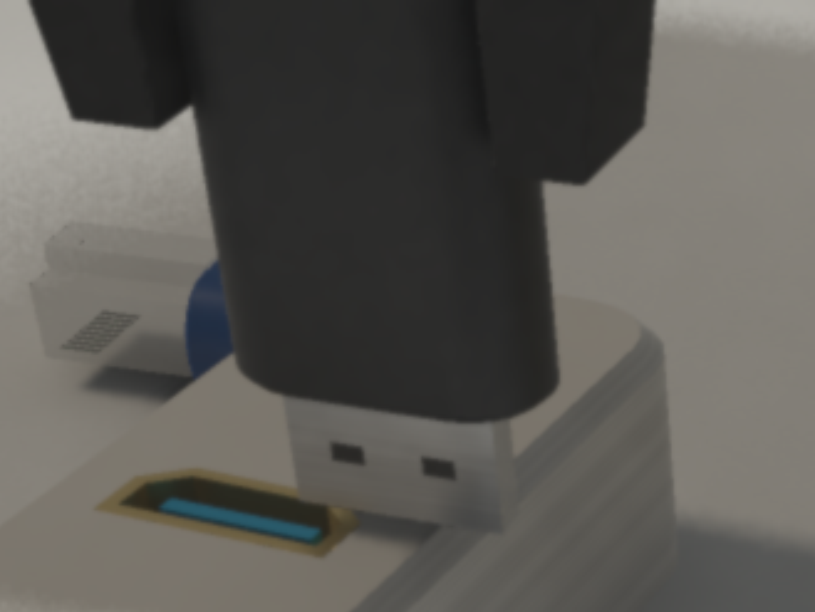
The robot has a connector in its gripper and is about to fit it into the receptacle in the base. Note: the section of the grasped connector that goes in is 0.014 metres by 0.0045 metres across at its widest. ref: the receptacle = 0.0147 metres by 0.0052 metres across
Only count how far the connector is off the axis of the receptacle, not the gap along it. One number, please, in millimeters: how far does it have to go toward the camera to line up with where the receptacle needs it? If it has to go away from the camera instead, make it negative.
-5 mm
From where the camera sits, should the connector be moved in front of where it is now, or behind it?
behind
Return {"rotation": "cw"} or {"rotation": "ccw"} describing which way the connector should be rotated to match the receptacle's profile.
{"rotation": "cw"}
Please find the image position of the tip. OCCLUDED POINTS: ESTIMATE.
(415, 504)
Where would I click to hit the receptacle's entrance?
(237, 508)
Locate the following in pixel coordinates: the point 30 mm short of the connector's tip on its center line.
(356, 45)
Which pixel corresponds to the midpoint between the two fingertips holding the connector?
(360, 121)
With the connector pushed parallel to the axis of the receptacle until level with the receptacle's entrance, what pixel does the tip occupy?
(418, 524)
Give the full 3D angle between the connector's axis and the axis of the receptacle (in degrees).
0.6 degrees
